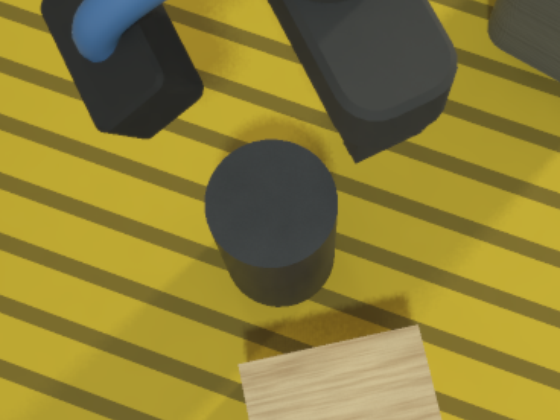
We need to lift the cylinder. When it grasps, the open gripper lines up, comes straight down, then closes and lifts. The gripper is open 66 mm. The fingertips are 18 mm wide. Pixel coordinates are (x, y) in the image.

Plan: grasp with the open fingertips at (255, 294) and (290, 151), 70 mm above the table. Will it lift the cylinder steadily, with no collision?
Yes.
